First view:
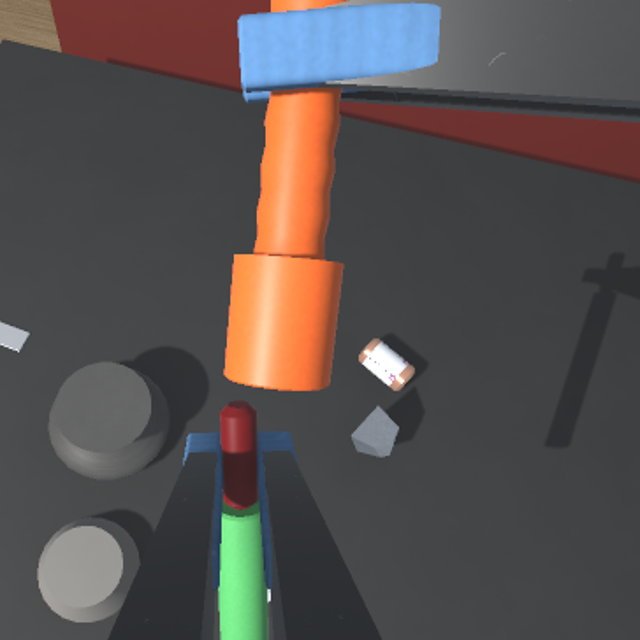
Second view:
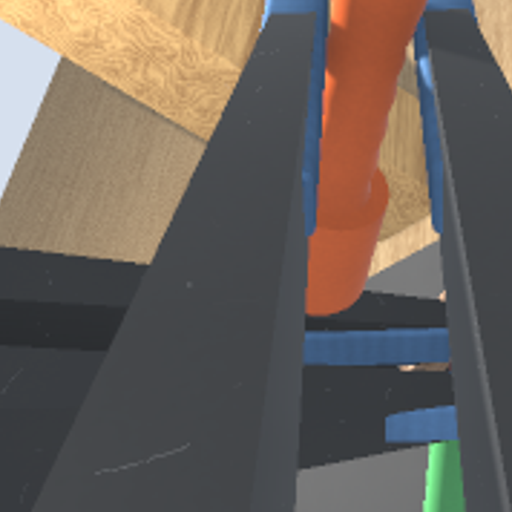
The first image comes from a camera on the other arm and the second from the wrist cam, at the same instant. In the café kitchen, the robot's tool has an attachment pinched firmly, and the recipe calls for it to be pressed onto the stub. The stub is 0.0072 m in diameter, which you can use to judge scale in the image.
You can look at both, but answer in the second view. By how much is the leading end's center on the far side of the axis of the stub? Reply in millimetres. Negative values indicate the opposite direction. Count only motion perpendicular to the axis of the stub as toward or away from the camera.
-9
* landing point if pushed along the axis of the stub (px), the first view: (276, 462)
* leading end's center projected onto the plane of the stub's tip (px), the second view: (312, 337)
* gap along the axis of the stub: 13 mm
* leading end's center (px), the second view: (314, 270)
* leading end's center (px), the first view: (276, 380)

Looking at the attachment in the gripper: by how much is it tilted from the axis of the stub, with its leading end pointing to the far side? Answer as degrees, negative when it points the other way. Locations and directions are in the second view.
5

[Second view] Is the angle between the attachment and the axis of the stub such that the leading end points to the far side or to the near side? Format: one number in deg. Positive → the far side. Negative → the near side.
5
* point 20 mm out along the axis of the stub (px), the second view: (489, 205)
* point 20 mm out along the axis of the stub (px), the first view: (235, 300)
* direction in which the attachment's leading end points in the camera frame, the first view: [-0.08, 0.98, 0.18]
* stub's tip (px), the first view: (238, 404)

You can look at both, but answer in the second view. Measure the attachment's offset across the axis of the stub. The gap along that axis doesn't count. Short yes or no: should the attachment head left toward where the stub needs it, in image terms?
No

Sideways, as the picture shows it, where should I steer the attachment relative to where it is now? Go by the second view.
Further right
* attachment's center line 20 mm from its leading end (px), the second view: (337, 170)
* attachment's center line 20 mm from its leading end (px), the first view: (290, 237)

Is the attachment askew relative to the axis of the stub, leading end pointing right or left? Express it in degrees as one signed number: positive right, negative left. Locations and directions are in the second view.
-9
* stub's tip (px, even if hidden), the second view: (478, 307)

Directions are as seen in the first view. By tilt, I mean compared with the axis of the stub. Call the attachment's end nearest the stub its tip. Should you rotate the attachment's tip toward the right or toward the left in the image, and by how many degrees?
Toward the right, 6°

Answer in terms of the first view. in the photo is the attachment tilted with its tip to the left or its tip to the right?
left

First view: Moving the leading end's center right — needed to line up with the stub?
no

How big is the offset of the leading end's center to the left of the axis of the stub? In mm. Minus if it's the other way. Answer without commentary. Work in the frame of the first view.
-6
